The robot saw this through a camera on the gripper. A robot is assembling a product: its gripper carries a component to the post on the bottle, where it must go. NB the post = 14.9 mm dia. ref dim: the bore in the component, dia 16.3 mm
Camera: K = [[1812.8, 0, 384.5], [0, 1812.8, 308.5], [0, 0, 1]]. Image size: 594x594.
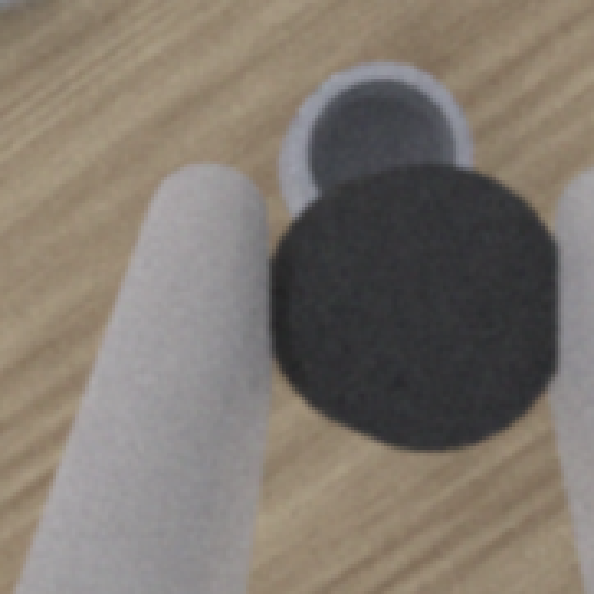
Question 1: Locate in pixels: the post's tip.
(382, 153)

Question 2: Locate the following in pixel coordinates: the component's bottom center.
(392, 304)

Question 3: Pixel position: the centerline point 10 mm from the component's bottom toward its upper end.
(422, 307)

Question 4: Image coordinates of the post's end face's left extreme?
(290, 153)

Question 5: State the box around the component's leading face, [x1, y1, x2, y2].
[261, 173, 518, 435]

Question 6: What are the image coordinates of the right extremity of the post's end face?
(473, 153)

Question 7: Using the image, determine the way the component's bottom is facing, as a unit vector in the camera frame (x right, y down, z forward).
[-0.21, -0.02, 0.98]

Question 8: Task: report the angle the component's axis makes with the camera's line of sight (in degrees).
12 degrees

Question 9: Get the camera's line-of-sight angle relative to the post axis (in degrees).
3 degrees

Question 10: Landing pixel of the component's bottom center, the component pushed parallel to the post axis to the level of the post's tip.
(388, 300)

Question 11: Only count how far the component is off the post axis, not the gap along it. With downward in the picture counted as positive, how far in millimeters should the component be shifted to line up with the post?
-11.9 mm

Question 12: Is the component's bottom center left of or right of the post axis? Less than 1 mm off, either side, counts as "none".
none

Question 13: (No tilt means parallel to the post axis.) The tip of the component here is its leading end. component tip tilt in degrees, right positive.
-11

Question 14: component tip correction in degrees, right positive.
11
